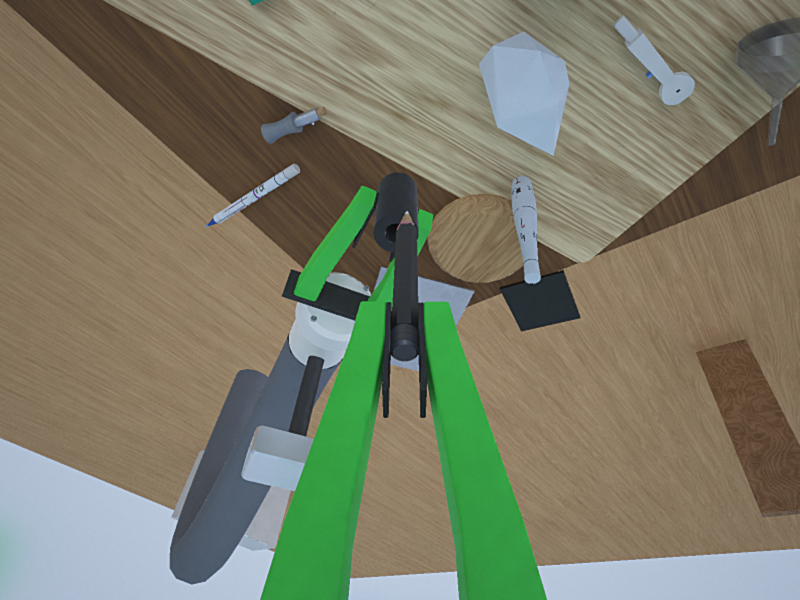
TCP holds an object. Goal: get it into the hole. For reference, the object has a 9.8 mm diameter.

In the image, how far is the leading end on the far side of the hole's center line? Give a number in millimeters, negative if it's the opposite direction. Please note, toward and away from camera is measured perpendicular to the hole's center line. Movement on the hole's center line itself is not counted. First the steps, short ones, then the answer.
Leading end at (406, 212), hole at (396, 233)
Gap along the axis ≈ 3.4 mm
Pushed straight in, it lands at (406, 209)
Its miss has a component of 24.6 px closer to the camera
Scale that way ≈ 1.71 px/mm
Offset = 24.6 / 1.71 = 14.4 mm
=> -14.4

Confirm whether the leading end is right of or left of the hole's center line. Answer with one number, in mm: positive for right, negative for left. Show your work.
Leading end at (406, 212), hole at (396, 233)
Gap along the axis ≈ 3.4 mm
Pushed straight in, it lands at (406, 209)
Its miss has a component of 10.4 px right
Scale that way ≈ 1.93 px/mm
Offset = 10.4 / 1.93 = 5.4 mm
=> +5.4

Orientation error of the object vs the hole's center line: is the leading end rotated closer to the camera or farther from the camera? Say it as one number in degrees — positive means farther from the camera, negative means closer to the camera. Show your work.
Leading end at (406, 212)
50 mm back along its center line: (406, 267)
If it were straight, that would be at (407, 268)
The difference has a component of 1.6 px closer to the camera
At about 1.98 px/mm, that's 1.6 / 1.98 = 0.8 mm
Its back end leans asin(0.8 / 50) = 1° that way, so its leading end points farther from the camera
=> +1
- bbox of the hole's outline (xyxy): [385, 223, 407, 243]
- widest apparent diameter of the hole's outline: 22 px
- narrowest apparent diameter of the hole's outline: 19 px
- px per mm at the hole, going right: 1.9
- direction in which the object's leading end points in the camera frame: [0.02, -0.61, 0.79]
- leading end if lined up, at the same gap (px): (396, 236)
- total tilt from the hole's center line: 1°
